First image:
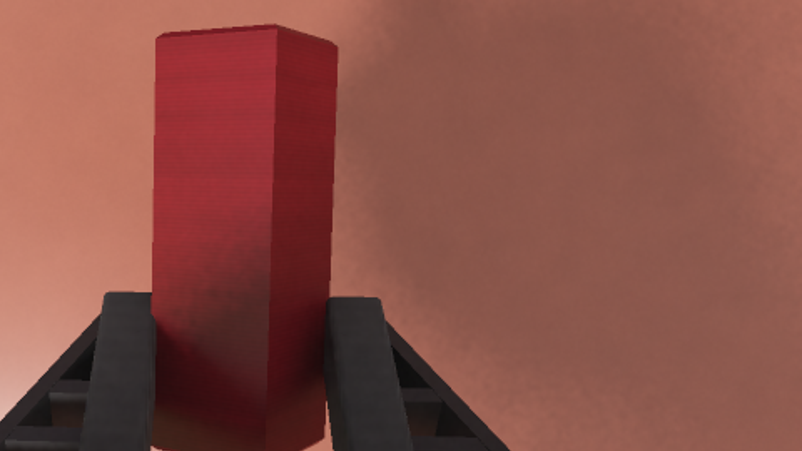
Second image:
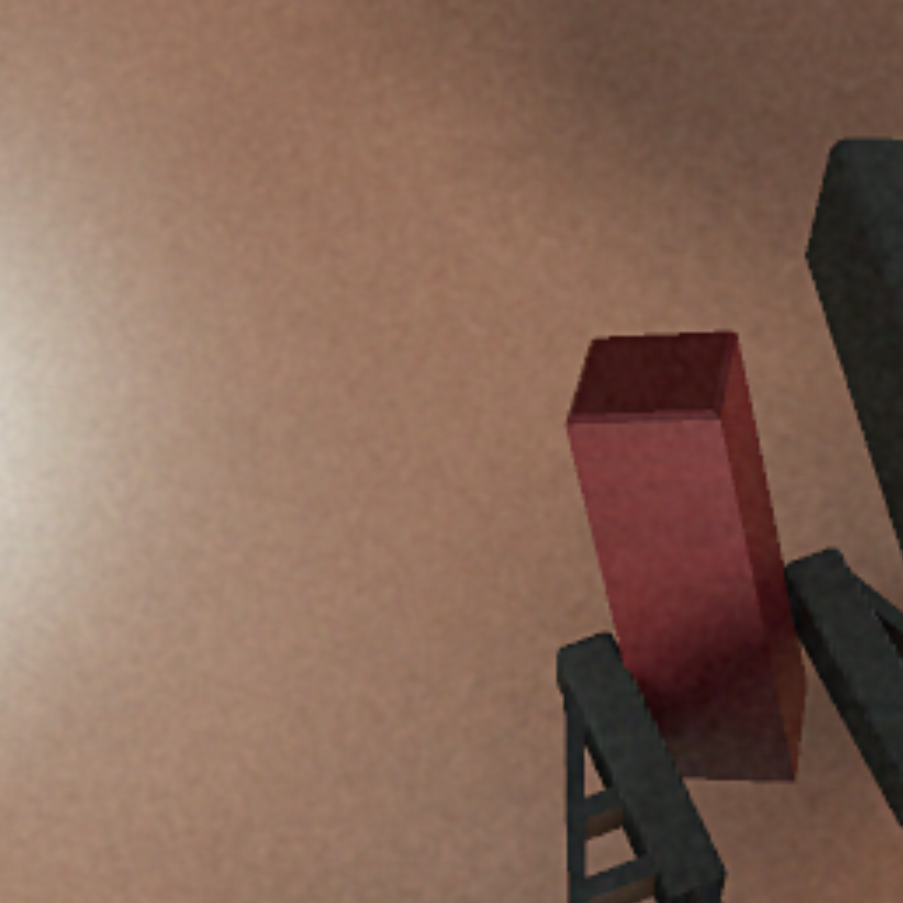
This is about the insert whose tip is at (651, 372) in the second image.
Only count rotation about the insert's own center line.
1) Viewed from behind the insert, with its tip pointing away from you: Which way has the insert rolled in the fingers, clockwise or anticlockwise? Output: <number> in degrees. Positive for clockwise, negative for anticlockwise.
-32
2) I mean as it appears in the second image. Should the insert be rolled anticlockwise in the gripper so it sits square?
yes
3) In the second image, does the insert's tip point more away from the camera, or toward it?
toward
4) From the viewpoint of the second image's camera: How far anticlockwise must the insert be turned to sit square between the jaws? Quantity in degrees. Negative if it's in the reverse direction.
32
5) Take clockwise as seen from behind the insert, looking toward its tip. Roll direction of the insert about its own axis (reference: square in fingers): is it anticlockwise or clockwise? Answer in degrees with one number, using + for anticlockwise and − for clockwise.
32
